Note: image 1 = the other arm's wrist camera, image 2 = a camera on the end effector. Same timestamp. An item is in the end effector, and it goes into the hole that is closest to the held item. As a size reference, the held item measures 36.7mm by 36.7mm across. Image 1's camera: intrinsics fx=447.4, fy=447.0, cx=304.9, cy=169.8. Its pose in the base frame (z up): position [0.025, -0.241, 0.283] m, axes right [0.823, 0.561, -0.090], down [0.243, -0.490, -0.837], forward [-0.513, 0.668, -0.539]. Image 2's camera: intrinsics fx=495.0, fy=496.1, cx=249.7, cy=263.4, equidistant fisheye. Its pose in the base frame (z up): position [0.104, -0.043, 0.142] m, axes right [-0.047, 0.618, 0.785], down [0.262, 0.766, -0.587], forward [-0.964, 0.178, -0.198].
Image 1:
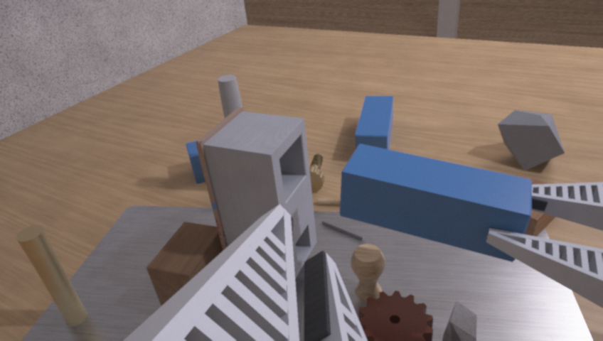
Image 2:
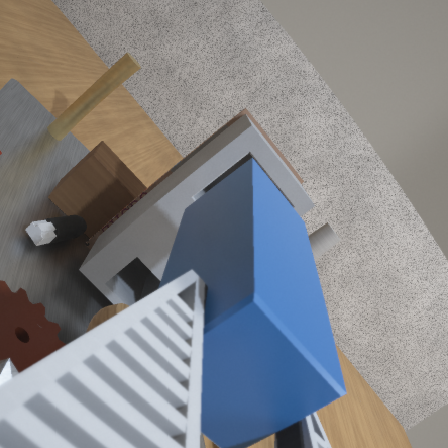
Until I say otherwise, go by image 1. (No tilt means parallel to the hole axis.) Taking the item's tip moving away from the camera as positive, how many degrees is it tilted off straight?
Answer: -3°

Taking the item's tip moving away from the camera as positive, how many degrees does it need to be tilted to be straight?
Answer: 3°

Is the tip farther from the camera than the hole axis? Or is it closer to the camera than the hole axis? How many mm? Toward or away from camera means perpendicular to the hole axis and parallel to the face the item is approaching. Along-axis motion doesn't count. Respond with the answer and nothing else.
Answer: Closer, 8 mm

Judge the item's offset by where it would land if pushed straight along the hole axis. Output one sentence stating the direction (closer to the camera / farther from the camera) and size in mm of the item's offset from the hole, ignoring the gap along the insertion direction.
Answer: The item is 8 mm closer to the camera.
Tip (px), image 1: [348, 179]
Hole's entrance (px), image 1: [293, 168]
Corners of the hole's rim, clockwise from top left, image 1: [301, 134], [306, 175], [285, 202], [279, 159]
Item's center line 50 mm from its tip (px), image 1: [422, 196]
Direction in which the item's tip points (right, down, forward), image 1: [-0.92, -0.22, 0.33]
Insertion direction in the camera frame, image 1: [-0.91, -0.15, 0.38]
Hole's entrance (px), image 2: [243, 202]
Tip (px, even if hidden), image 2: [245, 214]
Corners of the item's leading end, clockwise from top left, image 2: [189, 208], [252, 160], [300, 221], [238, 264]
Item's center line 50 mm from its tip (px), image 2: [243, 268]
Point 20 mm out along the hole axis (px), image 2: [245, 213]
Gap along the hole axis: 45 mm
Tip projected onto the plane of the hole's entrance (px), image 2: [239, 187]
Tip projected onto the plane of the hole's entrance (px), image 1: [289, 169]
